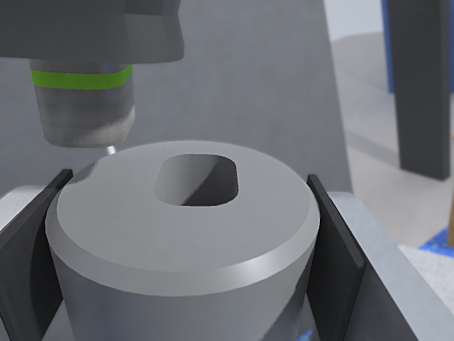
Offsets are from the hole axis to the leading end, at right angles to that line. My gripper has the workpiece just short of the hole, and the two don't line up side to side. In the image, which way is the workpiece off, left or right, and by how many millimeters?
Left, 16 mm

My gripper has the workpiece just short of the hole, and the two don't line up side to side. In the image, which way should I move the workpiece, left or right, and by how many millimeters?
Right, 16 mm

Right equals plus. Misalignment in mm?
-16 mm

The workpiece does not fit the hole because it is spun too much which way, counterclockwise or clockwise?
counterclockwise

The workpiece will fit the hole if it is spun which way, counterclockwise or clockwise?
clockwise

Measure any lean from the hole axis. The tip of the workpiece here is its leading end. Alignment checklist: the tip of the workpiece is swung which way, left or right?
left

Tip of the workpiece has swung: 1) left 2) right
1
